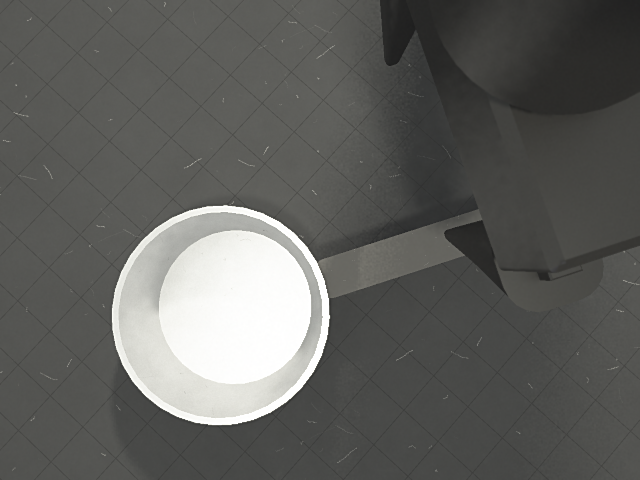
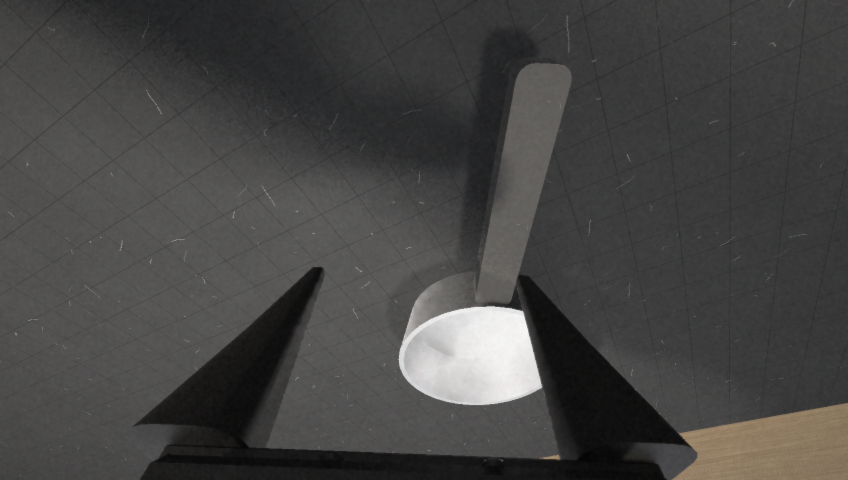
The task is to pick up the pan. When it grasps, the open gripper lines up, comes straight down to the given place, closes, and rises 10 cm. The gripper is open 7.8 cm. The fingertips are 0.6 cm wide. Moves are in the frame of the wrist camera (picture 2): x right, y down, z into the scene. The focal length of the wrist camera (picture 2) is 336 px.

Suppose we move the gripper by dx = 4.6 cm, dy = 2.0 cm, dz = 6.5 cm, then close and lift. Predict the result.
The fingers miss it, and close on air.

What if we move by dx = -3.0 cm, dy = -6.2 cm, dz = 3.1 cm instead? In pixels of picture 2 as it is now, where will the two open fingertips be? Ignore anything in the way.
(282, 141) and (438, 148)

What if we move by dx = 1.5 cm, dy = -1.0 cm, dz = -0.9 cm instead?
(358, 247) and (564, 256)

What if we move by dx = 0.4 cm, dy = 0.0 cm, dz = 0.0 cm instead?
(333, 271) and (525, 279)

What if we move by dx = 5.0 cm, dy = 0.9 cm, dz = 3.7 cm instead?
(442, 282) and (593, 288)
